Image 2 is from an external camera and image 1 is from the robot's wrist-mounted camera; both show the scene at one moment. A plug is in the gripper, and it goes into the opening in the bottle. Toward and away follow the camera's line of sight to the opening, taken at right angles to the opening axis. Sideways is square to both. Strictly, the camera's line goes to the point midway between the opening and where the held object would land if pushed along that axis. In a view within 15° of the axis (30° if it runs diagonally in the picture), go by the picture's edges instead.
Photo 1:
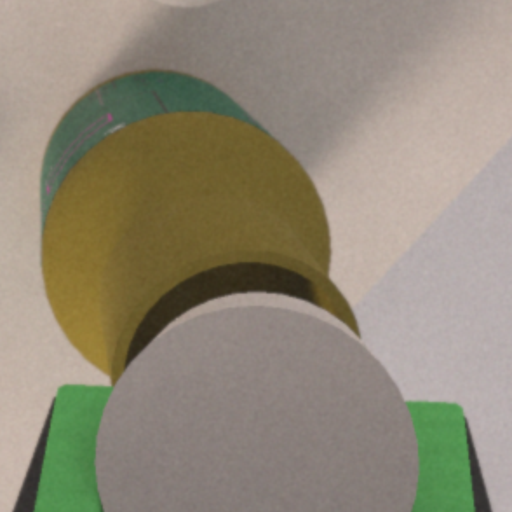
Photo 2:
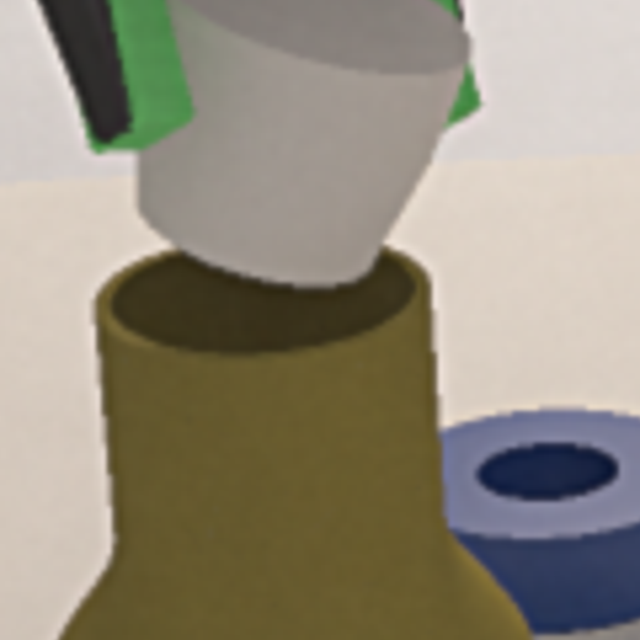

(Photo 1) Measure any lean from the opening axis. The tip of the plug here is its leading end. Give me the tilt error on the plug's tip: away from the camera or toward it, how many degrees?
Away from the camera, 17°
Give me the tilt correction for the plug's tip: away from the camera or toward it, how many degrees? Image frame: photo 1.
Toward the camera, 17°
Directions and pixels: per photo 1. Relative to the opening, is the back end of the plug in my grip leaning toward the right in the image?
No
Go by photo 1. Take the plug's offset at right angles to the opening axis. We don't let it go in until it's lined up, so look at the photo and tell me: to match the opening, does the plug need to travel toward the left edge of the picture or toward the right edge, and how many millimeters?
Toward the left edge, 1 mm
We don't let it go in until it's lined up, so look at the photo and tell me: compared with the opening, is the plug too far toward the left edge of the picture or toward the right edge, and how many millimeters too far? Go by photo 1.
Toward the right edge, 1 mm
